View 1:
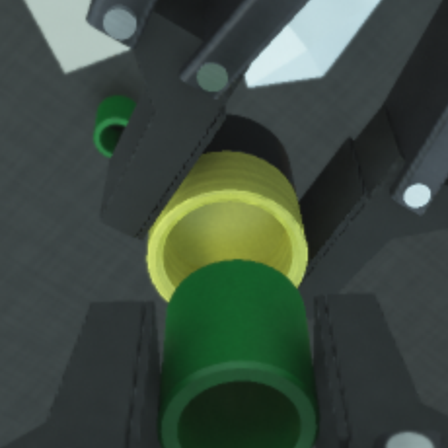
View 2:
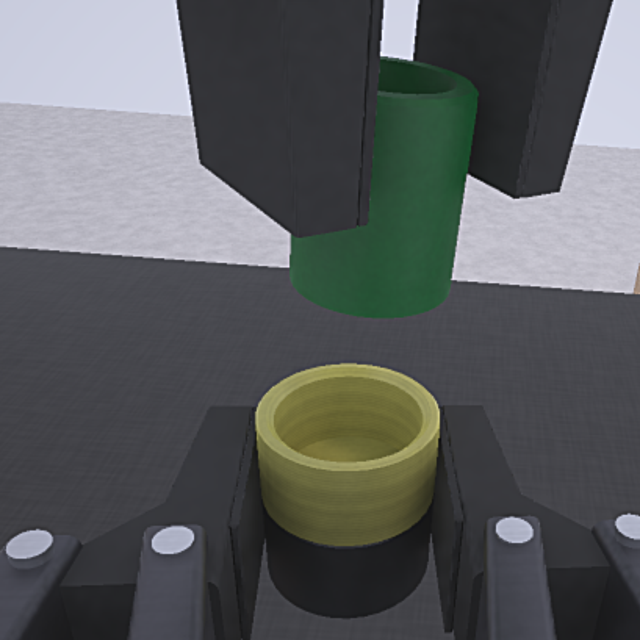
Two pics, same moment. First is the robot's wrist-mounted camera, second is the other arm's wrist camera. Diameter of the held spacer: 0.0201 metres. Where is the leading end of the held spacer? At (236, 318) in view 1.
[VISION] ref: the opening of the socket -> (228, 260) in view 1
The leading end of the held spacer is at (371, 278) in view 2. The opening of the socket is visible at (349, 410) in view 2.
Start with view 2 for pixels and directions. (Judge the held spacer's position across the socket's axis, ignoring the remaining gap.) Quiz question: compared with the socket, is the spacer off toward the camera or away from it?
Toward it
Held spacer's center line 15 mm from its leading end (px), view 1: (238, 382)
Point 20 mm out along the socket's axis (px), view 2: (349, 287)
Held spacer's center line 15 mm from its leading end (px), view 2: (380, 160)
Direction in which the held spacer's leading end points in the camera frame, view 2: [-0.14, 0.82, 0.56]
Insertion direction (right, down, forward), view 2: [-0.08, 0.84, 0.54]
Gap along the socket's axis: 24 mm
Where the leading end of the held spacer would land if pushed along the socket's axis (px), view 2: (368, 429)
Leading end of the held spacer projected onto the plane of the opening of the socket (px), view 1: (229, 233)

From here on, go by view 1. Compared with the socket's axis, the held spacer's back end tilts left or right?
Left

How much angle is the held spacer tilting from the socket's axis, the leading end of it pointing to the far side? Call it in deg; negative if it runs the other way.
3
